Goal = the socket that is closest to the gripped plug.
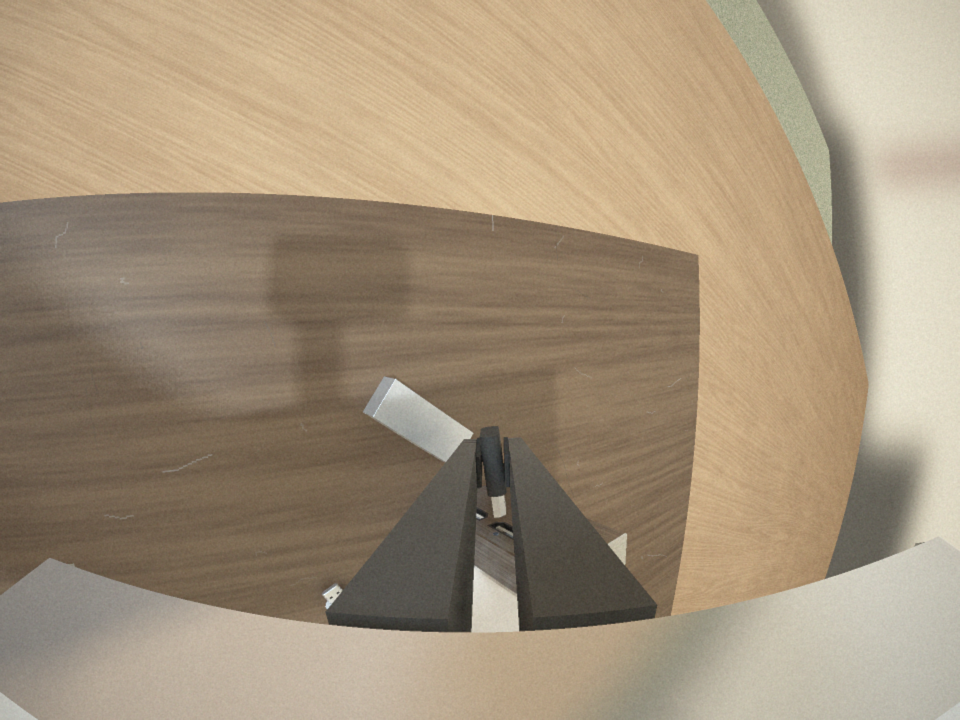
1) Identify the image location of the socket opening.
[506, 529]
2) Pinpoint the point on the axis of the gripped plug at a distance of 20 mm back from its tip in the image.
[493, 461]
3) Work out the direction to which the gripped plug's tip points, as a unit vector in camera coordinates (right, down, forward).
[0.13, 0.99, 0.05]
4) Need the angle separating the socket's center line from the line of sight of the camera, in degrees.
61
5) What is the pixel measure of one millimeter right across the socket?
2.6
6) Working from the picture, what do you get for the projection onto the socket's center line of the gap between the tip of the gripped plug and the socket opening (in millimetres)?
7.1
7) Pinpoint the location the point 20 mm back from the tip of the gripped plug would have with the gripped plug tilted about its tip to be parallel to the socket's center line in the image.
[496, 462]
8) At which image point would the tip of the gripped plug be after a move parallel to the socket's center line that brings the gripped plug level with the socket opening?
[501, 526]
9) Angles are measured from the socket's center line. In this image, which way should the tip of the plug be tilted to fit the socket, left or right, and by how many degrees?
Left, 3 degrees
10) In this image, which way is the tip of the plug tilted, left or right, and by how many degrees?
Right, 3 degrees
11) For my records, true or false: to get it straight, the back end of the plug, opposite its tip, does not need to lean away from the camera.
True
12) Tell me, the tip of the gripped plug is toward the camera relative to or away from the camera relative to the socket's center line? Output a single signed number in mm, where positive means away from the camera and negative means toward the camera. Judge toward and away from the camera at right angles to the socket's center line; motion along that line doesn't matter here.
2.9
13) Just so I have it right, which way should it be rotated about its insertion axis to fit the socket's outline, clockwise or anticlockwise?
Anticlockwise
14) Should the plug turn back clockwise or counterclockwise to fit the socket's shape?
counterclockwise
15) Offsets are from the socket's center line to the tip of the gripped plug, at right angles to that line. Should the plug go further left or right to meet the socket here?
right
